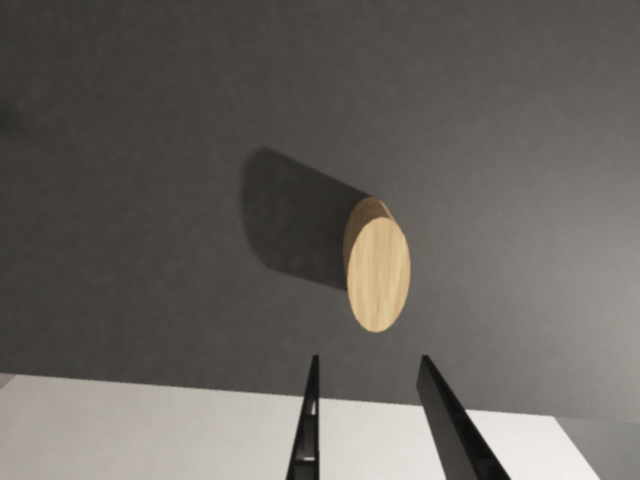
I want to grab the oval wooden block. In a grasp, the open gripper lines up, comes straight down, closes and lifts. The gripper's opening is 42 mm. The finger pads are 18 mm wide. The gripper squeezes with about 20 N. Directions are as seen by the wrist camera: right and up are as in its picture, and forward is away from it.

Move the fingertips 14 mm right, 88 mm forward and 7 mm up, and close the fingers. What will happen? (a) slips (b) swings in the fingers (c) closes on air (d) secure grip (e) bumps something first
d

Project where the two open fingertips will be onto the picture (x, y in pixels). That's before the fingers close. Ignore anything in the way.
(339, 307) and (397, 307)

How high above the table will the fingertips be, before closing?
24 mm

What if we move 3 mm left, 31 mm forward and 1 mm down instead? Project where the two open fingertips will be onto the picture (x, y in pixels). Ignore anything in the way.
(314, 346) and (394, 347)

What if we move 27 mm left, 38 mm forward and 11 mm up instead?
(269, 320) and (346, 321)
